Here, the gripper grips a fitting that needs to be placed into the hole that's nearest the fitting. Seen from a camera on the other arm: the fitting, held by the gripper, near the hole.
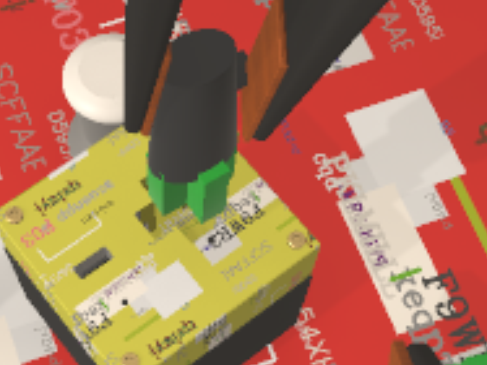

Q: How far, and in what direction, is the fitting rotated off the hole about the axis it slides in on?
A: 5 degrees clockwise
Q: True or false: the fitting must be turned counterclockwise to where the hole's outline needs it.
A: True
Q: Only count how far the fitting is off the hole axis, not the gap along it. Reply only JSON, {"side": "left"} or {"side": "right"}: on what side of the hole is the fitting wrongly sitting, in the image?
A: {"side": "right"}
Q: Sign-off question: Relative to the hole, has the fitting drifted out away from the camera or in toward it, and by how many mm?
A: In toward the camera, 5.5 mm
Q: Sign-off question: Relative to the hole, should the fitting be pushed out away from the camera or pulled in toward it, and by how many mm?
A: Out away from the camera, 5.5 mm
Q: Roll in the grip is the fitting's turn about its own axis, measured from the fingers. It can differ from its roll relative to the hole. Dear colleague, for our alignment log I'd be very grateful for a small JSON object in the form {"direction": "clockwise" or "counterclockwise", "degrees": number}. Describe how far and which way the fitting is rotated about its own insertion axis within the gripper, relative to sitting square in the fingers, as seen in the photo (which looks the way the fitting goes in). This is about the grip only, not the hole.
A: {"direction": "counterclockwise", "degrees": 30}
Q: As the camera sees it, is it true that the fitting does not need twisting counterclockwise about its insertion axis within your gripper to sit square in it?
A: Yes
